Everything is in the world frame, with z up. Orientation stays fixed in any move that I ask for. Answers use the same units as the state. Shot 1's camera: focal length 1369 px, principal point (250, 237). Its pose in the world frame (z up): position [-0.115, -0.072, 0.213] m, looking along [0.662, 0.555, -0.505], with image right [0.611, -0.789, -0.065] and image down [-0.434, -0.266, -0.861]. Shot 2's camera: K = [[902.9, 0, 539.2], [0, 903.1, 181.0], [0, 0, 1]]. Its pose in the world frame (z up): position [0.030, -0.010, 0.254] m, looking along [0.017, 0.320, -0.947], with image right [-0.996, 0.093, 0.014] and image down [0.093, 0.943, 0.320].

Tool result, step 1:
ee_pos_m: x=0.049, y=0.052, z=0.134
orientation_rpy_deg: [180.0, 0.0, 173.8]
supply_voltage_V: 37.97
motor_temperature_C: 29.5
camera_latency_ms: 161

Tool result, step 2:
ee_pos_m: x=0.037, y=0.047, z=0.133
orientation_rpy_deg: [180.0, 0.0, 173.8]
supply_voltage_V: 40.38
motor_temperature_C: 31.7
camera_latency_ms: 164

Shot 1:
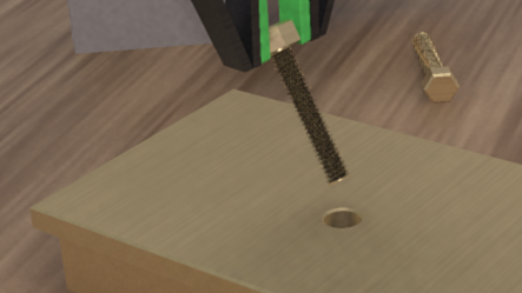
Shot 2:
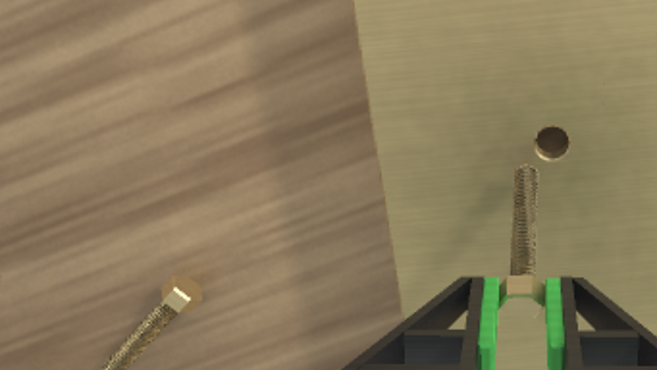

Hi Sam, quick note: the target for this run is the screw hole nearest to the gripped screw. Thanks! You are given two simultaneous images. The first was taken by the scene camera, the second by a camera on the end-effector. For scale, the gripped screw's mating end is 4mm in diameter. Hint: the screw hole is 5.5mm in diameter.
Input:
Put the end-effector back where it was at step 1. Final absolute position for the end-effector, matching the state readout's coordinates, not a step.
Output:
x=0.049, y=0.052, z=0.134

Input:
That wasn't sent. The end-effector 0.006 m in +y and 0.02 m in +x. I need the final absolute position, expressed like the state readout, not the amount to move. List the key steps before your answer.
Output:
Now at x=0.037, y=0.047, z=0.133
Move by x=0.020, y=0.006, z=0.000
x: 0.037 + 0.020 = 0.057
y: 0.047 + 0.006 = 0.053
z: 0.133 + 0.000 = 0.133
So: x=0.057, y=0.053, z=0.133

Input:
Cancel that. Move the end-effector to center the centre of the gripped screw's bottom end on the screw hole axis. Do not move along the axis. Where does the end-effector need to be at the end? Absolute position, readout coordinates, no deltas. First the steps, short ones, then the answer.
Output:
Now at x=0.037, y=0.047, z=0.133
Move by x=-0.005, y=-0.003, z=0.000
x: 0.037 - 0.005 = 0.032
y: 0.047 - 0.003 = 0.044
z: 0.133 + 0.000 = 0.133
So: x=0.032, y=0.044, z=0.133
